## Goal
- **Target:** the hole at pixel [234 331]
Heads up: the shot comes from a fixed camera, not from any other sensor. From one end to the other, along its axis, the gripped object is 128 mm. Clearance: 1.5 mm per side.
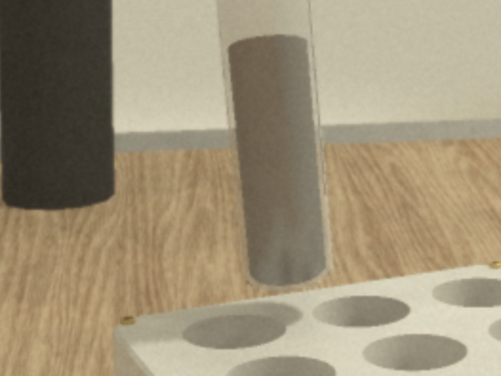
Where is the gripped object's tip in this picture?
(288, 274)
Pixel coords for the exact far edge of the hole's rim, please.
(235, 314)
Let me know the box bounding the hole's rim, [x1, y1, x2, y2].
[182, 314, 286, 349]
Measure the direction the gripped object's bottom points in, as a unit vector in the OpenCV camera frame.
[0.04, 0.97, 0.25]
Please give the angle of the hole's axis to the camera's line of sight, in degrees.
71
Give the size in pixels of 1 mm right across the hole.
3.5
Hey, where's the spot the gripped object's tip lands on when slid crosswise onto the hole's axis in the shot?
(233, 291)
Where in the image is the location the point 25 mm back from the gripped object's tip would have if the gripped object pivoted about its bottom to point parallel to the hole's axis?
(287, 193)
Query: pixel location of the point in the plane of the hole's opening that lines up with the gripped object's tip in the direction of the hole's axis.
(289, 313)
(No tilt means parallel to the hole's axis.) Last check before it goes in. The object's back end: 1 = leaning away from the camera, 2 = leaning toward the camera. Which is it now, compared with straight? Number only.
2
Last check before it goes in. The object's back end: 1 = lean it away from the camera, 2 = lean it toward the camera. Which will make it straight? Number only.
1
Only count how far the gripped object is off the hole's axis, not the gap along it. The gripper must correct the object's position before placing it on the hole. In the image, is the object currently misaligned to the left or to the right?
To the right
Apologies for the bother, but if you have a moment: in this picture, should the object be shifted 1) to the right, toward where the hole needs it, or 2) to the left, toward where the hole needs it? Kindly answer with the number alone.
2
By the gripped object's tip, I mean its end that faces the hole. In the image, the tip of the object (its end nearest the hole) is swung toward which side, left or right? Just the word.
right
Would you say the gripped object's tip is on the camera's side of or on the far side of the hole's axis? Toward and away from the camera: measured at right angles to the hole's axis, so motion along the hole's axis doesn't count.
far side
